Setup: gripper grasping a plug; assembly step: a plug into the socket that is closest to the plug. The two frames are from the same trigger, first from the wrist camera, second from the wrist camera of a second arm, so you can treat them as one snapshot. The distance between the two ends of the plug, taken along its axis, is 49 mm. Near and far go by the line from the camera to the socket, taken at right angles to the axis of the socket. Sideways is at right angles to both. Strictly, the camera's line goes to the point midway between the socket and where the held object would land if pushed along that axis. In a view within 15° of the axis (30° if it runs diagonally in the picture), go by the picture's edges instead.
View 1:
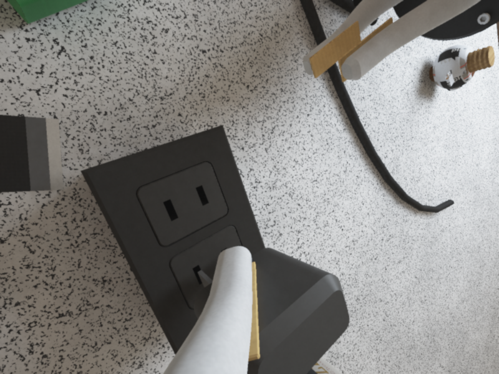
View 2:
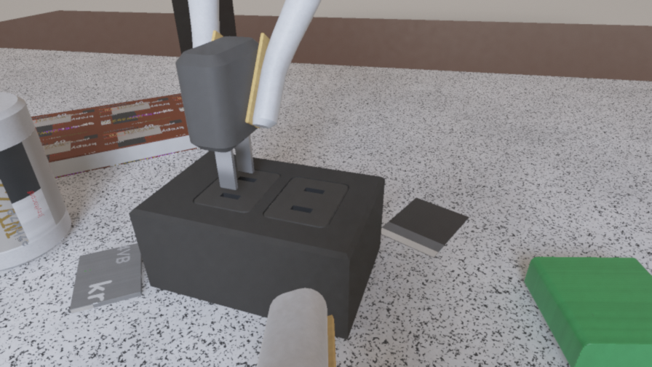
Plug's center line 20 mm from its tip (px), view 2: (231, 129)
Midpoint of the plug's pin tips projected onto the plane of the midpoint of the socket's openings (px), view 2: (239, 187)
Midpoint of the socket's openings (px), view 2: (239, 187)
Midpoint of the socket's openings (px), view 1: (213, 265)
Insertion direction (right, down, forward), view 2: [0.01, 0.86, 0.50]
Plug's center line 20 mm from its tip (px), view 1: (242, 289)
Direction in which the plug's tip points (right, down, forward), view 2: [0.01, 0.86, 0.50]

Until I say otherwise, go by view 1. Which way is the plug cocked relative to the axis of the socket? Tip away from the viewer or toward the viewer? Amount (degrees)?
0°
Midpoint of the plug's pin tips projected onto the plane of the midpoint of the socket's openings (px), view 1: (213, 265)
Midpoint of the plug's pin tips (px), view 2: (238, 180)
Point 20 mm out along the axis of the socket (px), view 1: (237, 285)
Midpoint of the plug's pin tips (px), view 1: (216, 268)
